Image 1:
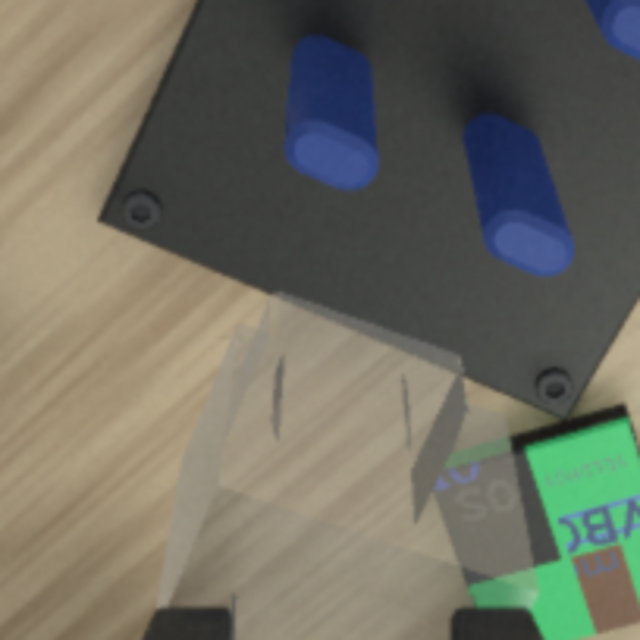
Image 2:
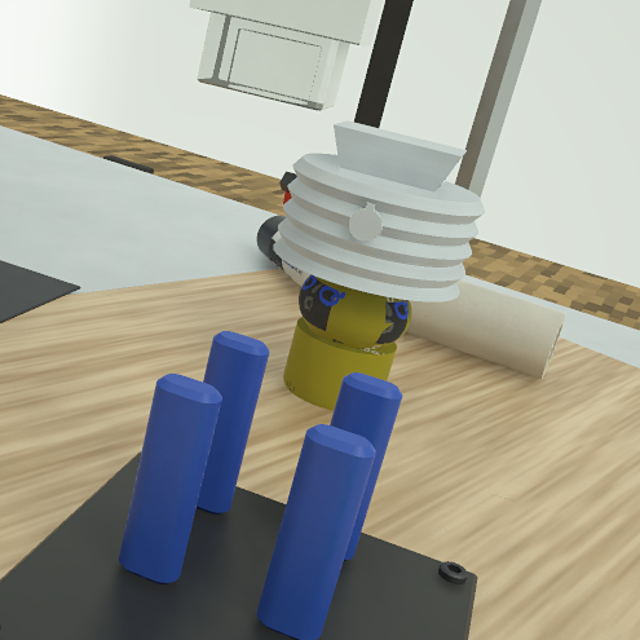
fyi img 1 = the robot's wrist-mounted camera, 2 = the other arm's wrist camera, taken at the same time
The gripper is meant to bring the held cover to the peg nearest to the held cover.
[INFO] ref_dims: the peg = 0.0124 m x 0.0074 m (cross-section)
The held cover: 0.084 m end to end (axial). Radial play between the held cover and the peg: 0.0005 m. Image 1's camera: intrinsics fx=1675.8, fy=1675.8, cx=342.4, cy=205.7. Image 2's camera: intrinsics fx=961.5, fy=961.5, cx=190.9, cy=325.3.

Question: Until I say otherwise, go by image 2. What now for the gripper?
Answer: Roll the held cover 4 degrees clockwise, as seen from its tail end. Move the held cover 1.7 mm left and 3.8 mm away from the camera. Then slide it straight on.
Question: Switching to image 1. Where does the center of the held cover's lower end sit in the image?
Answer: (341, 385)
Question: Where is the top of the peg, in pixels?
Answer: (331, 159)
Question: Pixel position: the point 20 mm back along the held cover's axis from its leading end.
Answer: (342, 494)
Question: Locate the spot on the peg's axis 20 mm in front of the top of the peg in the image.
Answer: (331, 220)
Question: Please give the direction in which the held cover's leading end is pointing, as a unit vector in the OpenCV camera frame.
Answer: [0.00, -0.38, 0.93]
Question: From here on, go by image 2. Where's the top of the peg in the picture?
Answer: (190, 383)
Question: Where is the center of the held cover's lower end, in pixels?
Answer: (267, 94)
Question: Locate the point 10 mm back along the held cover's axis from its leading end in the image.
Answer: (282, 29)
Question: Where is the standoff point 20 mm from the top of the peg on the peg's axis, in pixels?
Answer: (214, 279)
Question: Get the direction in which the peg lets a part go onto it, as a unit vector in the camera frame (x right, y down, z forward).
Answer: [-0.20, 0.92, 0.32]
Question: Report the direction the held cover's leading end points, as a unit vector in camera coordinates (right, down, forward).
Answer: [-0.20, 0.92, 0.32]
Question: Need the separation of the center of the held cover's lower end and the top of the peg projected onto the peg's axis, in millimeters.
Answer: 52.7
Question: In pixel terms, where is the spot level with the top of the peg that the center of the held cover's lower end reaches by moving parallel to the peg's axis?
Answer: (198, 393)
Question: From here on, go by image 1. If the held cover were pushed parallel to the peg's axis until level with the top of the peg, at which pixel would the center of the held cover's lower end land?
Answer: (339, 188)
